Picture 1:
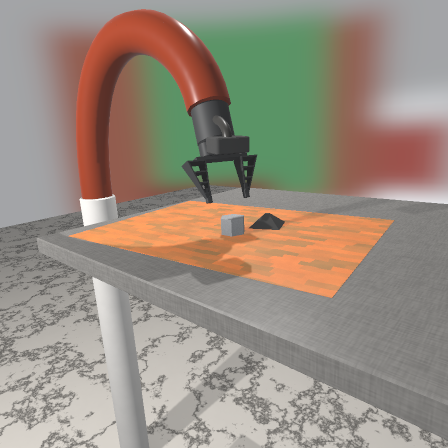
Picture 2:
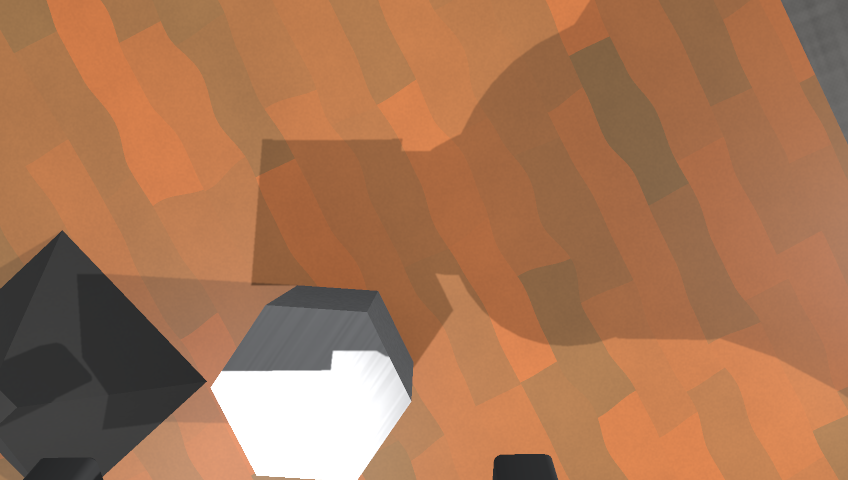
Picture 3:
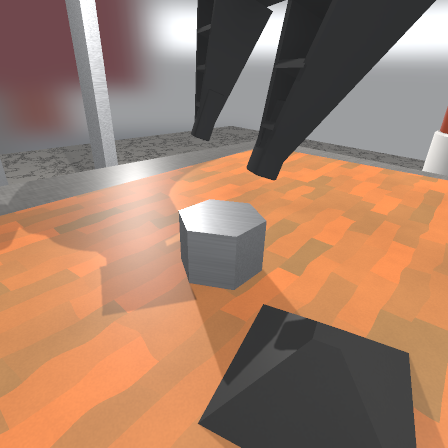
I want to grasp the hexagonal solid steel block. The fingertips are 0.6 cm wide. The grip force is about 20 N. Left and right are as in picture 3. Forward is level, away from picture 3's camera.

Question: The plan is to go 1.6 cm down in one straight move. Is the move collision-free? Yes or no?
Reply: Yes
